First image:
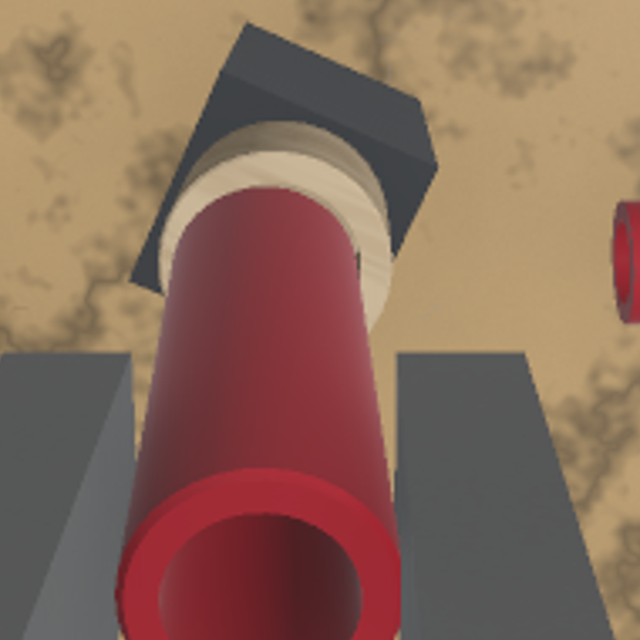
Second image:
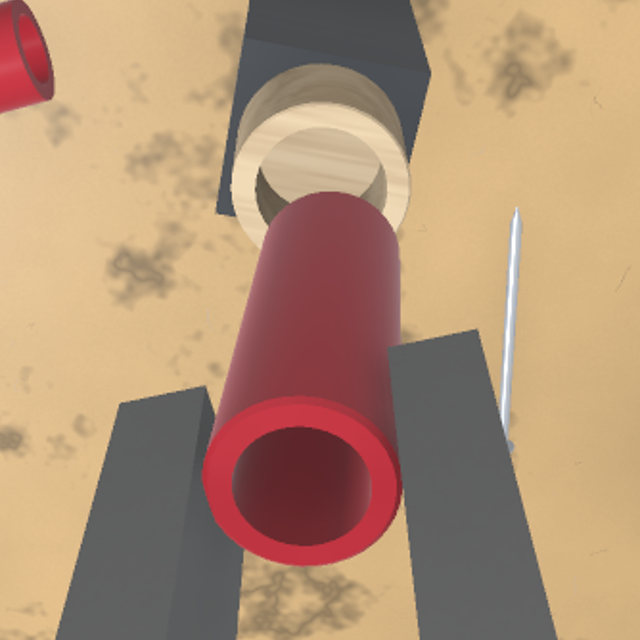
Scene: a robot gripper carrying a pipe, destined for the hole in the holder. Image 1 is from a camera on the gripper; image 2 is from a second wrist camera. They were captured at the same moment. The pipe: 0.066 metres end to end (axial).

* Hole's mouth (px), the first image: [274, 266]
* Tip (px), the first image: [264, 274]
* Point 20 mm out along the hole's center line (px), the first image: [266, 316]
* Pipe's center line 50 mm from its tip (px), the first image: [262, 493]
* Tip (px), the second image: [330, 257]
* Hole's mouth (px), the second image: [321, 190]
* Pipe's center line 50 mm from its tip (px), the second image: [310, 414]
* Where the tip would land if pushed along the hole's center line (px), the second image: [328, 212]
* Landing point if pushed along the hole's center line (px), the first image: [272, 235]
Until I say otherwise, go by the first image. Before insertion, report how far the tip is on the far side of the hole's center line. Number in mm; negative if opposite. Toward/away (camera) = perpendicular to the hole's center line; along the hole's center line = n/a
-4.0
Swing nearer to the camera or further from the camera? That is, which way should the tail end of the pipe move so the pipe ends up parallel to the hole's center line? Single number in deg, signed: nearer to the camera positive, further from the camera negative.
+4
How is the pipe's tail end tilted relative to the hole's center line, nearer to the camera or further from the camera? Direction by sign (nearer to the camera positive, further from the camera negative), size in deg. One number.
-4
